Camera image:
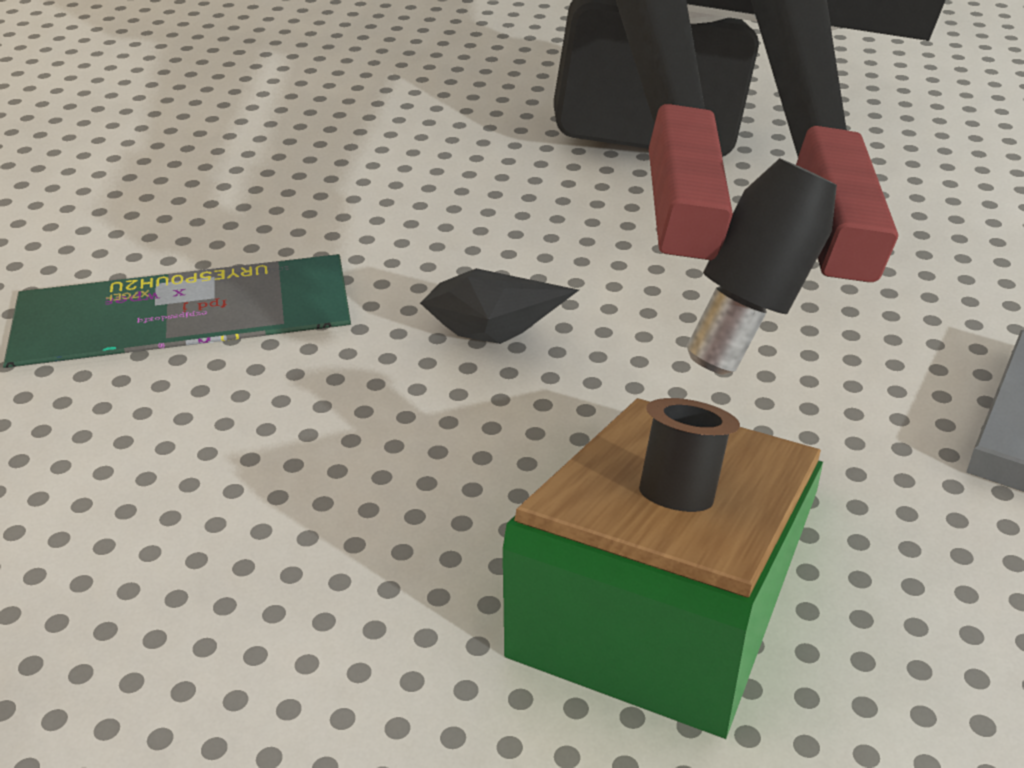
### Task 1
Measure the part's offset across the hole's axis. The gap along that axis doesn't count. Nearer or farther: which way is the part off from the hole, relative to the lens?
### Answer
Farther

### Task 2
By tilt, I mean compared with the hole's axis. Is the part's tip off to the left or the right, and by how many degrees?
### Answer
The left, 14.8°

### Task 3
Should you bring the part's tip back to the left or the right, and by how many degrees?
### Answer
The right, 14.8°

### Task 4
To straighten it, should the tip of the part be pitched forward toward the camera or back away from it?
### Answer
The tip should be pitched back away from the camera.

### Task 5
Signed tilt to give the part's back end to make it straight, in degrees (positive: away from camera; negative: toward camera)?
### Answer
-5.3°

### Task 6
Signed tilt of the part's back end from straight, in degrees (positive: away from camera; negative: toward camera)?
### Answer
+5.3°

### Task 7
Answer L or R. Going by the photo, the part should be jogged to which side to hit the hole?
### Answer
L

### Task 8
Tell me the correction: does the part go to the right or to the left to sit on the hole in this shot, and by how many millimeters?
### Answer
To the left, 1 millimeter
